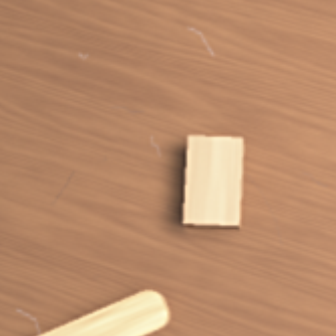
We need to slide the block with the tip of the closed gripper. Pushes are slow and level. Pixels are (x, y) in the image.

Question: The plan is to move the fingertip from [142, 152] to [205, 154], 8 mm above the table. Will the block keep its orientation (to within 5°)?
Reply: No
